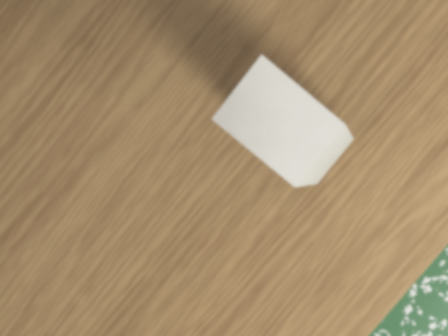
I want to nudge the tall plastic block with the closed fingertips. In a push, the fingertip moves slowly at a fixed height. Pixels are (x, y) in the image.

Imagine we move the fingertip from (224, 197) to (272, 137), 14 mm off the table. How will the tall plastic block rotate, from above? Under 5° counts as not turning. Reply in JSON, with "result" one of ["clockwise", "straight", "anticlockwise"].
{"result": "clockwise"}

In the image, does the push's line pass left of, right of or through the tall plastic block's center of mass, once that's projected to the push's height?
Left of it

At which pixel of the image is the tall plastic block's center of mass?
(294, 130)

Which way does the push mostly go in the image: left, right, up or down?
up
